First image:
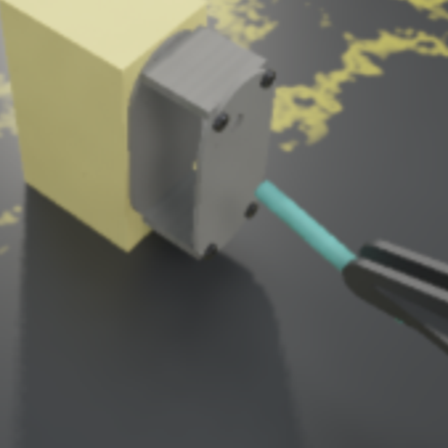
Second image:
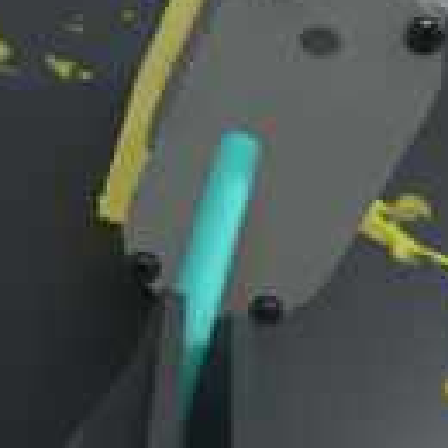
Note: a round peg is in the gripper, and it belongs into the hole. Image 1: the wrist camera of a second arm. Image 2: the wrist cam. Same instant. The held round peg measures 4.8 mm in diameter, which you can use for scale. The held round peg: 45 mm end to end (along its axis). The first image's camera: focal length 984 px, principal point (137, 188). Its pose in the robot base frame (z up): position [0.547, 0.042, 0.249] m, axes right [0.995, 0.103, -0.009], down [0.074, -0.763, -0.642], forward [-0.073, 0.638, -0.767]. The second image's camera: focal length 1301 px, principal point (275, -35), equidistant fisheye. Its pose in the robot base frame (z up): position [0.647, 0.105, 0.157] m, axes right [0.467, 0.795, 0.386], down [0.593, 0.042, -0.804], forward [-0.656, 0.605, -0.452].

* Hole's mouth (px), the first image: (236, 123)
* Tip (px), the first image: (259, 187)
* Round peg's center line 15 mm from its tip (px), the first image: (308, 229)
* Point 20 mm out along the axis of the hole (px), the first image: (306, 164)
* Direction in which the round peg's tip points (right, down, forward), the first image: [-0.72, -0.65, 0.24]
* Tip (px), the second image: (240, 144)
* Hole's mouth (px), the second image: (319, 44)
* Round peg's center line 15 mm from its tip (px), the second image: (212, 243)
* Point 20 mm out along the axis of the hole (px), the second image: (312, 139)
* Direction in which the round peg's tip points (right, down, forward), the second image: [0.19, -0.63, 0.75]
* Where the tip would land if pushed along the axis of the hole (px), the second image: (249, 89)
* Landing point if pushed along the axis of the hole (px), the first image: (220, 163)
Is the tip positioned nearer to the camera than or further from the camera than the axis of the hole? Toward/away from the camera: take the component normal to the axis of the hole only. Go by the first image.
Further
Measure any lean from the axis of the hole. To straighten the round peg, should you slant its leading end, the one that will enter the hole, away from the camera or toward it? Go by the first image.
away
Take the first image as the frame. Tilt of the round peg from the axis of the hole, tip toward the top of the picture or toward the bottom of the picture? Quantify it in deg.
Up, 9.9°
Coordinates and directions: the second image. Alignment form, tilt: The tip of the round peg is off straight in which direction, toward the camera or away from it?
The tip is off straight by 12.6° toward the camera.
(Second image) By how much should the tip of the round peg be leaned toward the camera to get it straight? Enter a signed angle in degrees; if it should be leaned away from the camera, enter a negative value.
-12.6°
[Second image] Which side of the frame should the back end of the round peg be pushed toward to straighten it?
Right
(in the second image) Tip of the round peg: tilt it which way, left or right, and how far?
5.9° to the left
